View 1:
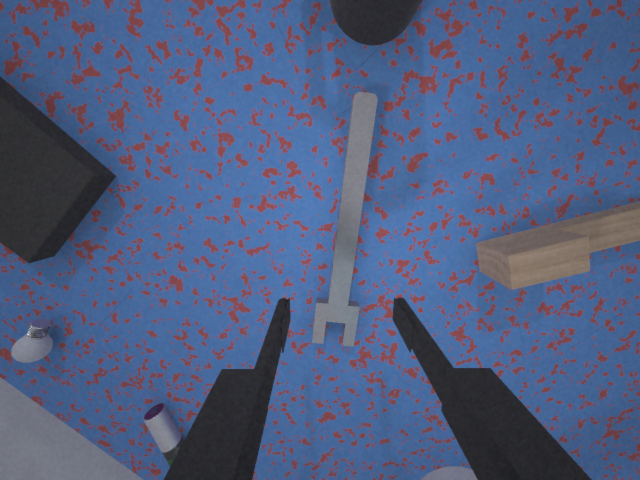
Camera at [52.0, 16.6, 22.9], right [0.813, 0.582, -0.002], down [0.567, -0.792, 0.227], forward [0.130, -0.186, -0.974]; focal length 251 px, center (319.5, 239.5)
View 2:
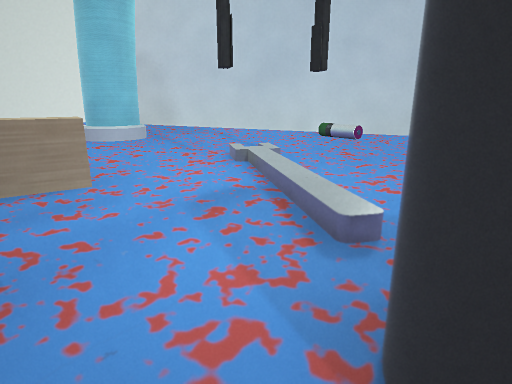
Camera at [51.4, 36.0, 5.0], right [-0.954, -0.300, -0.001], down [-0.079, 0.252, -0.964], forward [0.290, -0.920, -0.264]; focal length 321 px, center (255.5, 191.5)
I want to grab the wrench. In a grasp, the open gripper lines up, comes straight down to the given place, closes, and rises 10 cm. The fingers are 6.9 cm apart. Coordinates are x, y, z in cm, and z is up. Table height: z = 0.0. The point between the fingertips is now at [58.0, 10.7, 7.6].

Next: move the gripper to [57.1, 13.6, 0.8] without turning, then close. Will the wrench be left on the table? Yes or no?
No

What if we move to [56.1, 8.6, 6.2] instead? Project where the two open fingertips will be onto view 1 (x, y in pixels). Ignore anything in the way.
[255, 307] and [350, 307]

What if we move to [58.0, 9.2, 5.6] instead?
[282, 310] and [373, 310]

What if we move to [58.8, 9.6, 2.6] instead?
[297, 295] and [376, 294]

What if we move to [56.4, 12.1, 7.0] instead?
[283, 277] and [386, 276]

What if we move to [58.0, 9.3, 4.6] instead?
[284, 303] and [371, 303]

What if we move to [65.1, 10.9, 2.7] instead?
[363, 322] and [441, 322]

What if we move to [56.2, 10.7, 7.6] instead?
[267, 294] and [372, 294]
